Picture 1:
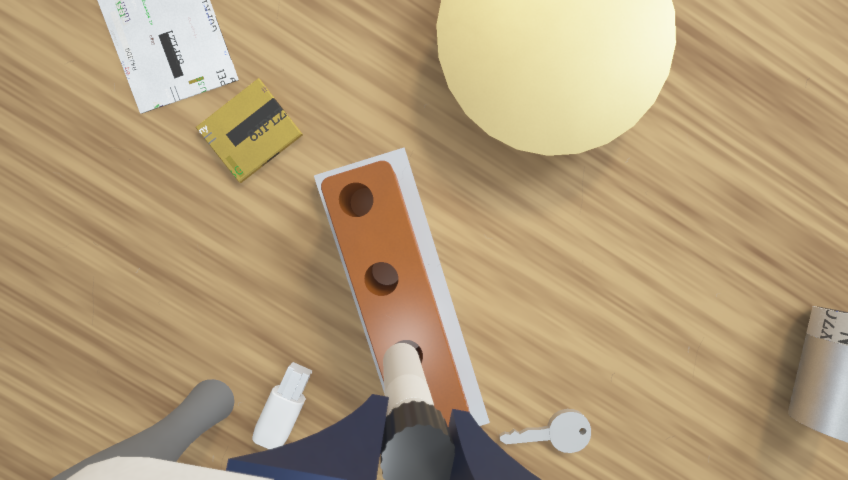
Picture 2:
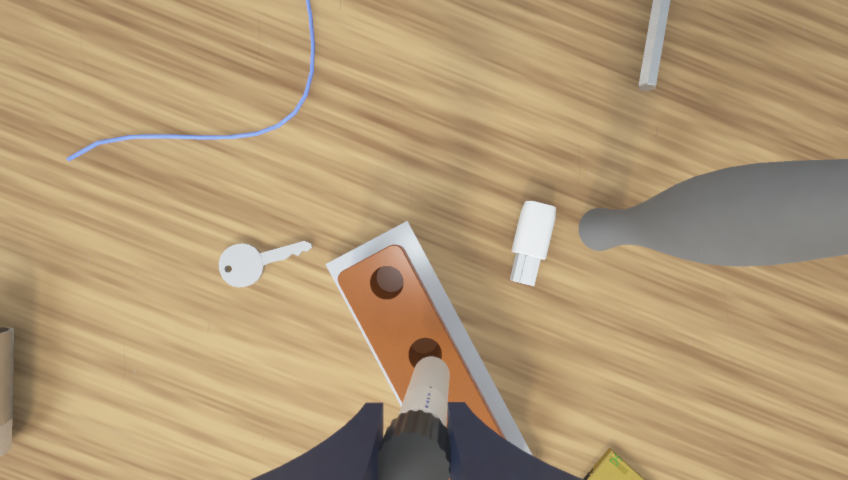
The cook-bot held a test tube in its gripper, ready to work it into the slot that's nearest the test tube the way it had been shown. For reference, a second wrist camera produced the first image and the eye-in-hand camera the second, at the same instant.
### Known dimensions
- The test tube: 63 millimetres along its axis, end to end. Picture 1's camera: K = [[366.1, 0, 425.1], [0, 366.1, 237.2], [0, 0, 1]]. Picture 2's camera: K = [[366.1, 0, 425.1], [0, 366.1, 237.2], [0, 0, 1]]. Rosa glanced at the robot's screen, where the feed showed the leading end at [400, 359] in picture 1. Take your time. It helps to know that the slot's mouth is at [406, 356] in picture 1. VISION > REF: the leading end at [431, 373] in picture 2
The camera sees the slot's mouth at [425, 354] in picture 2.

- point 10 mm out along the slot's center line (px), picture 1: [405, 365]
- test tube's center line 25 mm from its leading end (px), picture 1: [405, 387]
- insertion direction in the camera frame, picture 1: [-0.02, -0.05, 1.00]
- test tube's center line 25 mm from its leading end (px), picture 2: [426, 400]
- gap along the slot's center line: 14 mm
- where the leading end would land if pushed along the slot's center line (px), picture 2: [430, 362]
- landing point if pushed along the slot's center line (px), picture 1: [402, 347]

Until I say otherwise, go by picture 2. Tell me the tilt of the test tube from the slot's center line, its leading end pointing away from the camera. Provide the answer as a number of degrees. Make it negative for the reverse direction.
0

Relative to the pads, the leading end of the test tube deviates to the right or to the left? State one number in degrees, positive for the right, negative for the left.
7

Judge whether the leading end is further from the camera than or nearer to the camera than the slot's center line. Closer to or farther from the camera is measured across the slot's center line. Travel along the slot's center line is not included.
further

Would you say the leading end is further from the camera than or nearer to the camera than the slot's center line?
further

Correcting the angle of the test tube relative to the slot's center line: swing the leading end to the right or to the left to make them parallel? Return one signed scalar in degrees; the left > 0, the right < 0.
7

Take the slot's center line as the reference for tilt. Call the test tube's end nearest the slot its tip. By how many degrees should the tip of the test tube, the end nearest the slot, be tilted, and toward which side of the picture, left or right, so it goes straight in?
7° to the left
